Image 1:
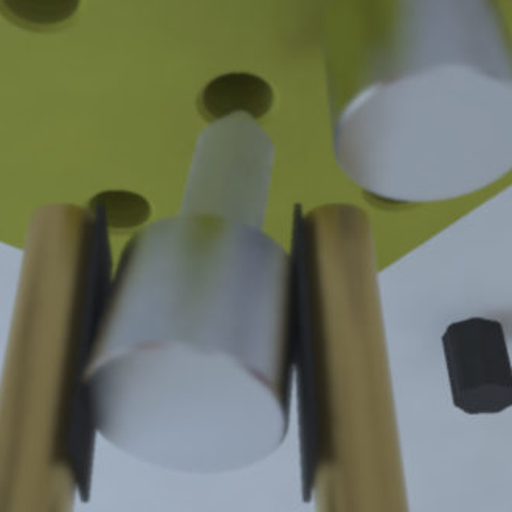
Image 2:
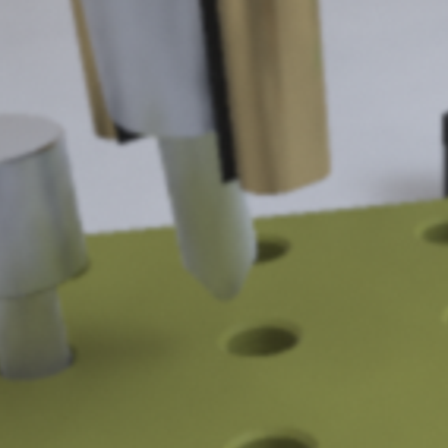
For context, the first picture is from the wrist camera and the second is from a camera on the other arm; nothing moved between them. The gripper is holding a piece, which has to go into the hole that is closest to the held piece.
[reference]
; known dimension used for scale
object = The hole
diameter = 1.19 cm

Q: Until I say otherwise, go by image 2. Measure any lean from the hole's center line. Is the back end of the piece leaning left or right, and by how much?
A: Left, 3°
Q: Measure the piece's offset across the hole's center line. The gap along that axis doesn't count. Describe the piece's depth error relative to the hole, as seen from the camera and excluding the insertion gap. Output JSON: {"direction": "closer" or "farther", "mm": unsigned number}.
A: {"direction": "closer", "mm": 3}
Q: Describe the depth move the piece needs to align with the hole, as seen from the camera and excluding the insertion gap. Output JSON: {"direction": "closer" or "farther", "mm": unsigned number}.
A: {"direction": "farther", "mm": 3}
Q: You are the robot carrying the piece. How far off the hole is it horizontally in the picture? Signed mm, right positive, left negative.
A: -5 mm
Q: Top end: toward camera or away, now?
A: toward
